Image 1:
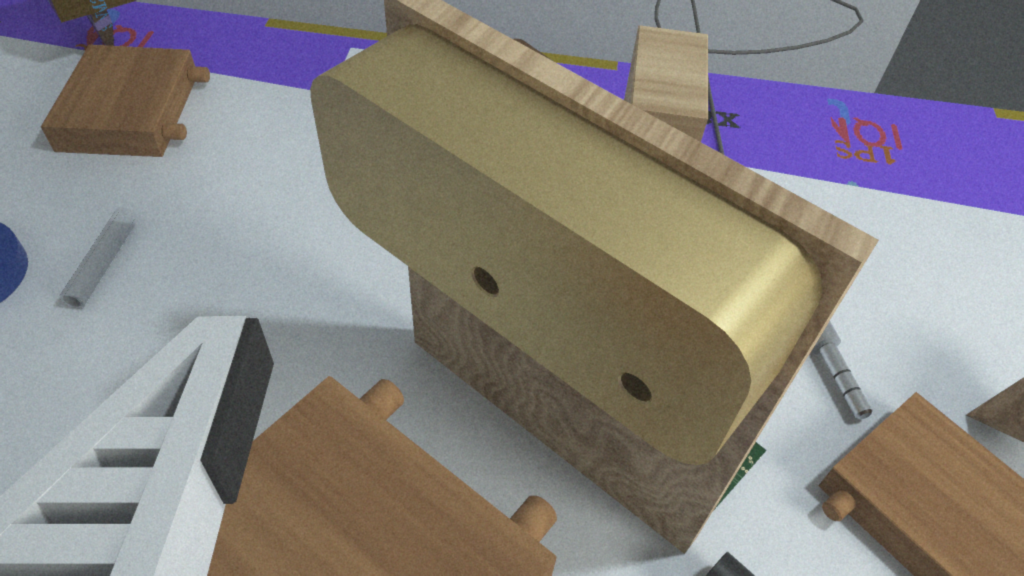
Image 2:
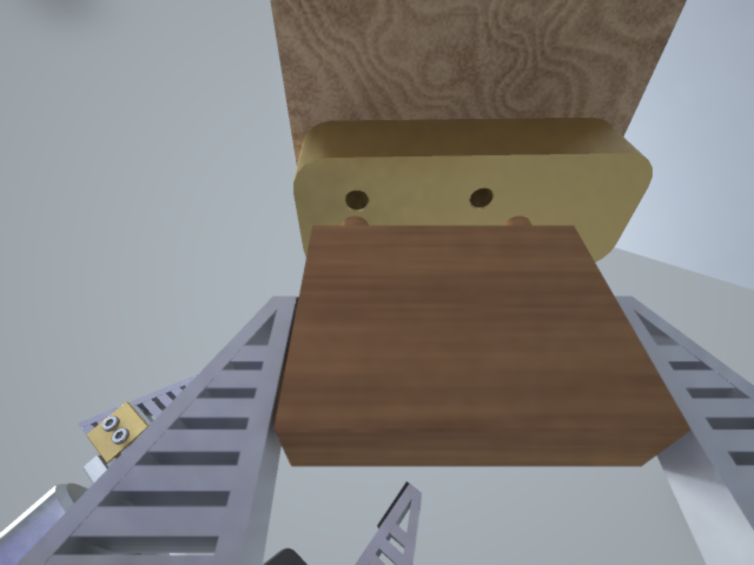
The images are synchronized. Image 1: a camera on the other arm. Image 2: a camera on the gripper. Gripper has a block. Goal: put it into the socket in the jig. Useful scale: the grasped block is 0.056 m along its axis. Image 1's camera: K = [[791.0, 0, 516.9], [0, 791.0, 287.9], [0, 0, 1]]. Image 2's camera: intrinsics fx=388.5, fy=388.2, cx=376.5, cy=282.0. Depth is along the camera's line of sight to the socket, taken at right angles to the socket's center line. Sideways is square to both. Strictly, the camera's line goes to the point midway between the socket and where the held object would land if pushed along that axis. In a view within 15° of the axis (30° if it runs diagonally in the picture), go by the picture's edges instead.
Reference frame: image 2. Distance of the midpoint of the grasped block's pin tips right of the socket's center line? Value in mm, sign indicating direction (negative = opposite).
3
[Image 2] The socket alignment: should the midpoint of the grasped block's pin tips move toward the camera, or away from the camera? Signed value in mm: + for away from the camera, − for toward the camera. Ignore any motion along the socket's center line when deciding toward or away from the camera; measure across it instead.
10
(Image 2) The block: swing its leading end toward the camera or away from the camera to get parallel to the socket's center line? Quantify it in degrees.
0°
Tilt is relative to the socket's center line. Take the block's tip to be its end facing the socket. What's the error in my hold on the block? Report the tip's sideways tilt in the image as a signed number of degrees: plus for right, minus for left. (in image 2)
2°
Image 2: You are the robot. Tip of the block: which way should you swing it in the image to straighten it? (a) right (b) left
b
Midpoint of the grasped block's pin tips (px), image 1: [465, 445]
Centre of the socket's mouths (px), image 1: [556, 332]
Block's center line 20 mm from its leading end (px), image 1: [396, 518]
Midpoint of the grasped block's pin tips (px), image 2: [435, 226]
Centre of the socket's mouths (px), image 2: [419, 200]
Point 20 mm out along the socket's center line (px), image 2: [427, 238]
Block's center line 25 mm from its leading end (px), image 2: [448, 300]
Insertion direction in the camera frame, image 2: [-0.03, -0.71, 0.71]
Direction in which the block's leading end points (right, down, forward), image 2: [0.00, -0.72, 0.70]
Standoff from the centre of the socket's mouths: 28 mm
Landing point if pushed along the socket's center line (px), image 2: [422, 170]
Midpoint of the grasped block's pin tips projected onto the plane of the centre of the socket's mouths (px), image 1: [551, 360]
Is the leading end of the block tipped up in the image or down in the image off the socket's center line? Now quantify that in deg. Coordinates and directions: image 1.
1° up
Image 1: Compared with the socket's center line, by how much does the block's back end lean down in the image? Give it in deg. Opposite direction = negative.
1
